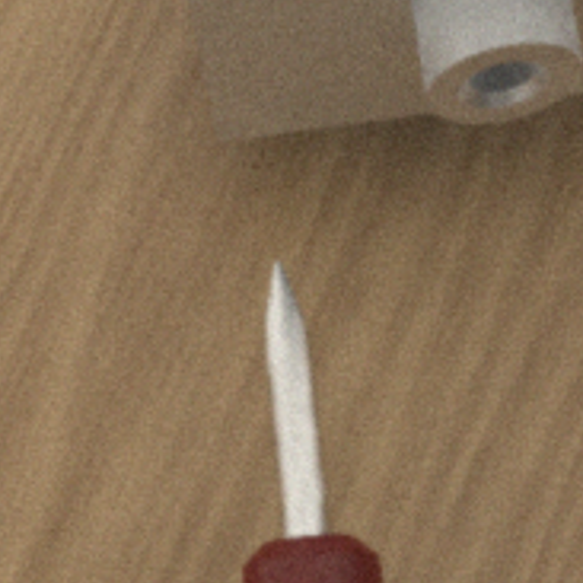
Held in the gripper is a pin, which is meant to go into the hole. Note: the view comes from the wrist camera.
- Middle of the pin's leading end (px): [277, 263]
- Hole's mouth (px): [504, 85]
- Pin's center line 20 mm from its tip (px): [299, 461]
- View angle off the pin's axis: 70 degrees
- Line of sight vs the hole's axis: 62 degrees
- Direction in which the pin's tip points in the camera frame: [-0.08, -0.96, 0.25]
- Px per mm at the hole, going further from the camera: 5.4
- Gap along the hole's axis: 10.4 mm
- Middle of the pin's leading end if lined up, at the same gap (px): [521, 188]
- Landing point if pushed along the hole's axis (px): [267, 168]
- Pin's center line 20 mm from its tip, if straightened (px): [298, 459]
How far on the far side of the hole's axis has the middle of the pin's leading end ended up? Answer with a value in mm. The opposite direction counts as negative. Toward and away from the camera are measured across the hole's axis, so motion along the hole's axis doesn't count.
8.7
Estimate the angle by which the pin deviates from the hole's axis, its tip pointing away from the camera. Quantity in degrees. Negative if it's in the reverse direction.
-3
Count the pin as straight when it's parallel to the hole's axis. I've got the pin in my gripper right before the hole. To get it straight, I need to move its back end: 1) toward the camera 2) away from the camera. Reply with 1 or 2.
1
